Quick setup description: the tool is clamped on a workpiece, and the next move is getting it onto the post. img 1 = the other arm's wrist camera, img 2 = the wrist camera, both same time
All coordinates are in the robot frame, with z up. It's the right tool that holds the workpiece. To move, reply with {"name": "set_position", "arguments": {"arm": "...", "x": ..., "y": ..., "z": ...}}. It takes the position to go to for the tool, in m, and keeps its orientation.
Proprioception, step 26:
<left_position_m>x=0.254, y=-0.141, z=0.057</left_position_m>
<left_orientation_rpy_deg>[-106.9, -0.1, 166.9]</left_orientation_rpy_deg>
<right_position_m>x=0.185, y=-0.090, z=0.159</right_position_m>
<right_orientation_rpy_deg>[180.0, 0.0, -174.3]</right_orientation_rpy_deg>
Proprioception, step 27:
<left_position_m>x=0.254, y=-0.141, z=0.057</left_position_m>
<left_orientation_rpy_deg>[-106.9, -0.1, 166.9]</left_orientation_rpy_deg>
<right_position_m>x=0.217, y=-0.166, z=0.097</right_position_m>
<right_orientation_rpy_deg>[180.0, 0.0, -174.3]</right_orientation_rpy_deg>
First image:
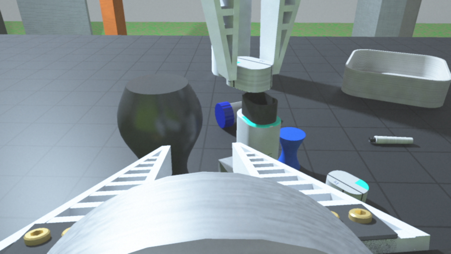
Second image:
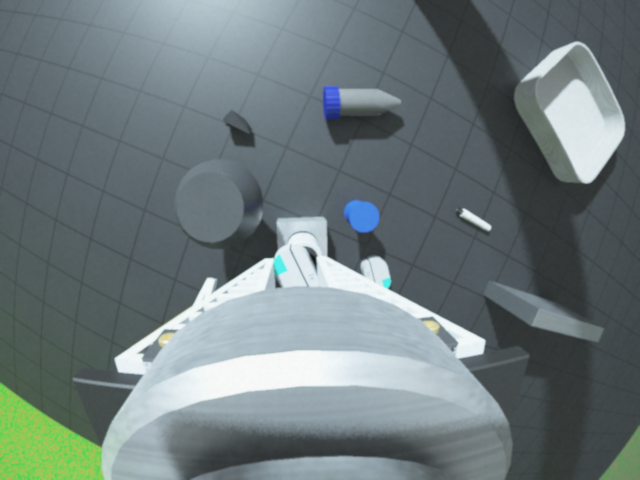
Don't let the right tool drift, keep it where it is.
{"name": "set_position", "arguments": {"arm": "right", "x": 0.217, "y": -0.166, "z": 0.097}}
